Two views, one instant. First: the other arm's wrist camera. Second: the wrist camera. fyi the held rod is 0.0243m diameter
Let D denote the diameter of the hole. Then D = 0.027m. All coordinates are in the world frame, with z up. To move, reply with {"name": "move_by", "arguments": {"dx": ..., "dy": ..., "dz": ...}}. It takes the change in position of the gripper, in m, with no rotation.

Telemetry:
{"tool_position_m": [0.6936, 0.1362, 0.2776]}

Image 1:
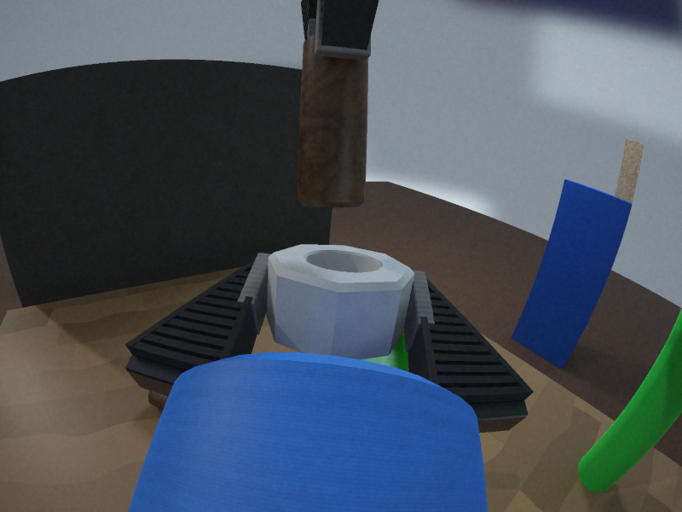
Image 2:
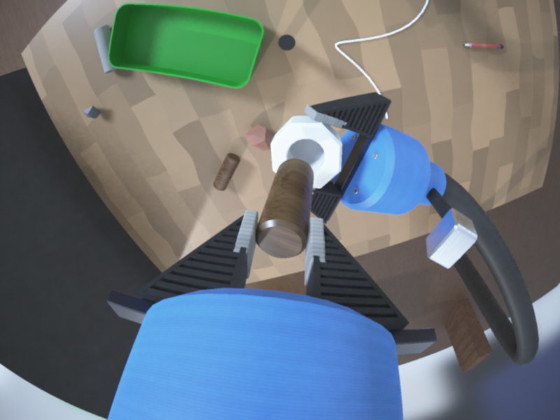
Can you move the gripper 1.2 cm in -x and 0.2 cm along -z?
{"name": "move_by", "arguments": {"dx": -0.0120, "dy": 0.0000, "dz": -0.0020}}
